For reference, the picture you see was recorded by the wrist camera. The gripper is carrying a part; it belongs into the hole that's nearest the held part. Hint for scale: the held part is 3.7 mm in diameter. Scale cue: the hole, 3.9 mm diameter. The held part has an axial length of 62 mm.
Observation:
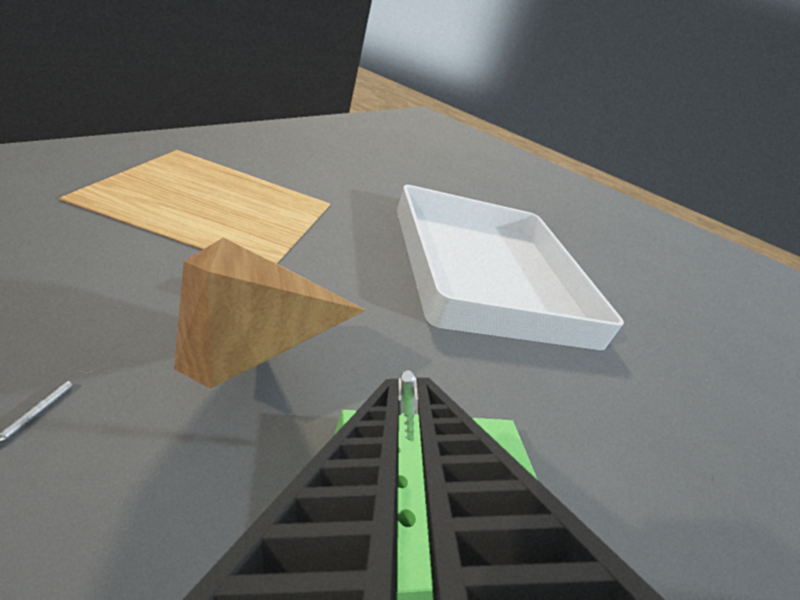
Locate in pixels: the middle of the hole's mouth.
(396, 449)
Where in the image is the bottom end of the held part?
(409, 438)
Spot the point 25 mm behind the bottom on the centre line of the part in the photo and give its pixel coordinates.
(408, 418)
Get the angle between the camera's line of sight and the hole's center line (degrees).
39
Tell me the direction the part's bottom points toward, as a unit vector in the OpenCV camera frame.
[0.01, 0.52, 0.85]
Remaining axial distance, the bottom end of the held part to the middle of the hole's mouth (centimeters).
1.06 cm
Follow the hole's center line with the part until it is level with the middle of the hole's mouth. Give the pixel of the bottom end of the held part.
(402, 454)
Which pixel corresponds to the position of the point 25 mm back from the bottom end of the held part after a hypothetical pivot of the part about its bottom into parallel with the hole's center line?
(429, 395)
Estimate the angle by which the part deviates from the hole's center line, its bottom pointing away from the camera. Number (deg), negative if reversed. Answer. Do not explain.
28
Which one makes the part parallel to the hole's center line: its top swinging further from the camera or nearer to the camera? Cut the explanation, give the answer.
Further
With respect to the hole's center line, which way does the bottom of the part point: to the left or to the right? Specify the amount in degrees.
7° right
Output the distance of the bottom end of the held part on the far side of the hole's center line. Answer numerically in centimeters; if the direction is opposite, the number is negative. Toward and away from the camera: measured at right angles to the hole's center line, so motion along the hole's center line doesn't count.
-0.09
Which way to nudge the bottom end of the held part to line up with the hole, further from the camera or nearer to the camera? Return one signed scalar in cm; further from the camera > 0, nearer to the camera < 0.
0.09
